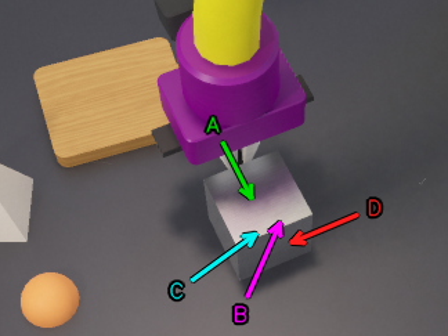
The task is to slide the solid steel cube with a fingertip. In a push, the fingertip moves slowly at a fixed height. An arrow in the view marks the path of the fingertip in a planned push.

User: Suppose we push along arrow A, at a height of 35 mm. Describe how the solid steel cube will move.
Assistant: It slides along with almost no turn.
